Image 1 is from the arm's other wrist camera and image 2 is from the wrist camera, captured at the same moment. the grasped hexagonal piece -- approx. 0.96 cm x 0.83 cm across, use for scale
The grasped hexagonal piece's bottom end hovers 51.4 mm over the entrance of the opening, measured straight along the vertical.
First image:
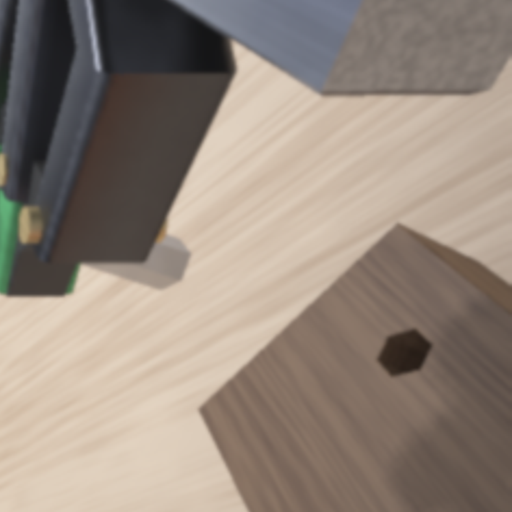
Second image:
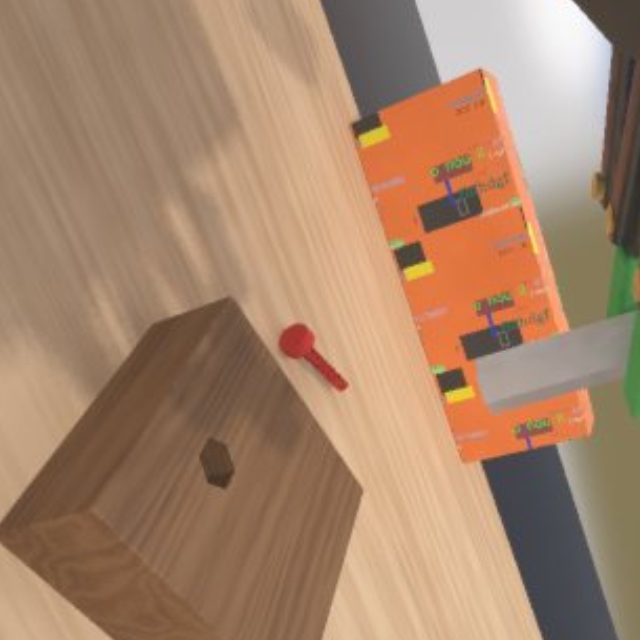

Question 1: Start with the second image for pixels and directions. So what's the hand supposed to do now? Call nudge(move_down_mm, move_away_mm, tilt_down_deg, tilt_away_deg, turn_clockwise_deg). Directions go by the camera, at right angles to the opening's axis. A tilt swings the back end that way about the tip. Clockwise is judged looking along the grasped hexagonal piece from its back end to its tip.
nudge(1.1, -4.1, 2, -7, -1)
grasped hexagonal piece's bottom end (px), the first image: (170, 264)
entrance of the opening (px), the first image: (403, 352)
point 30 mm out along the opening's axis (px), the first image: (269, 292)
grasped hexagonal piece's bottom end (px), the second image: (484, 386)
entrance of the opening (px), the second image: (218, 463)
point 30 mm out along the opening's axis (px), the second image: (361, 426)
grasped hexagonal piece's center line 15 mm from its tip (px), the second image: (573, 360)
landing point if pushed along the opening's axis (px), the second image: (230, 453)
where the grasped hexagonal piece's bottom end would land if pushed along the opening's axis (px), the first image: (409, 371)
